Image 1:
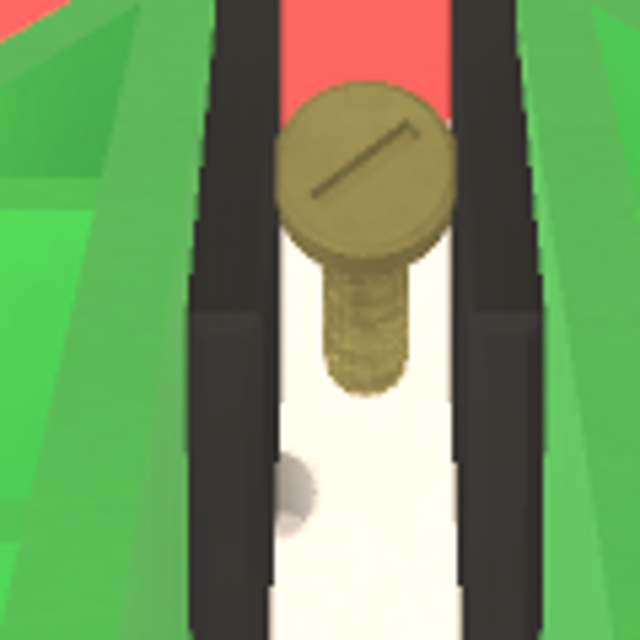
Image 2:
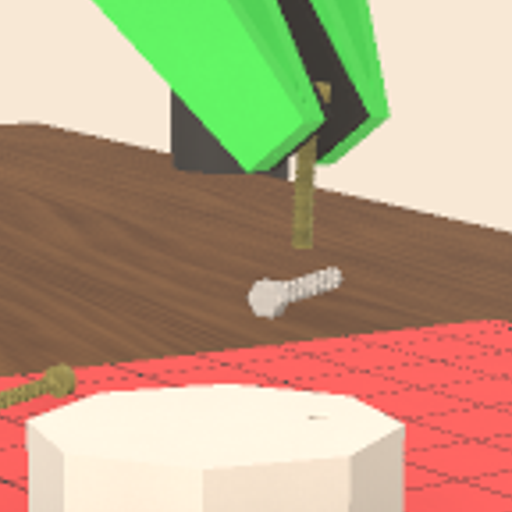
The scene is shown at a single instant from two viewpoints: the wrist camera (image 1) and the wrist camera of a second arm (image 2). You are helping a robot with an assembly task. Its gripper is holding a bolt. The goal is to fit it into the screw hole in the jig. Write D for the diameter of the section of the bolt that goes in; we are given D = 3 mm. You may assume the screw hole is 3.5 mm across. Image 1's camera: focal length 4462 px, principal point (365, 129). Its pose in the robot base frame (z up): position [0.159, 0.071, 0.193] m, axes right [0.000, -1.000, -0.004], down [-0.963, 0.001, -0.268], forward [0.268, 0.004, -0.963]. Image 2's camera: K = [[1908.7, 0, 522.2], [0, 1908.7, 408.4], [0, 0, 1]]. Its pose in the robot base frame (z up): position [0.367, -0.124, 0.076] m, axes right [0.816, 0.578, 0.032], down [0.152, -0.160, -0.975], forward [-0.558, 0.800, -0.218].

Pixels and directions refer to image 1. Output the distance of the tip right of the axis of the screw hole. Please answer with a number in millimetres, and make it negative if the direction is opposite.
3.8

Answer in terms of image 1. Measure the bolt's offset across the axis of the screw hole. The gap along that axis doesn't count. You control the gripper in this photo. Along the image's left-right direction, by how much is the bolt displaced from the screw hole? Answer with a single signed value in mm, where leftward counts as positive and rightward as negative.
-3.8 mm

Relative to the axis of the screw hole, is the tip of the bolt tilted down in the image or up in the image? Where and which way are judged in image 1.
Down

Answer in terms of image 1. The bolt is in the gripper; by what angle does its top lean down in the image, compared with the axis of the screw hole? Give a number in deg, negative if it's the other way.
-3

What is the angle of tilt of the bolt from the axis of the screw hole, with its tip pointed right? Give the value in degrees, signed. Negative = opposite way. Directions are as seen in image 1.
0
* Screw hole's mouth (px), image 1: (273, 491)
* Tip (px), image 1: (365, 358)
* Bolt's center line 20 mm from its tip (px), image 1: (365, 186)
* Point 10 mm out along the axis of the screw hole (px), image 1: (266, 442)
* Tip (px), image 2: (302, 246)
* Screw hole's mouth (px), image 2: (318, 416)
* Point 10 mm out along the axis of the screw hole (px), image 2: (319, 347)
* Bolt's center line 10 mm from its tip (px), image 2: (305, 173)
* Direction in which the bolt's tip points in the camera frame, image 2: [-0.07, 0.97, 0.25]
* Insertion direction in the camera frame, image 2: [-0.03, 0.98, 0.22]
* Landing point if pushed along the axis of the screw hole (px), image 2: (300, 421)
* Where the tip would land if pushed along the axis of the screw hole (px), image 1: (368, 490)
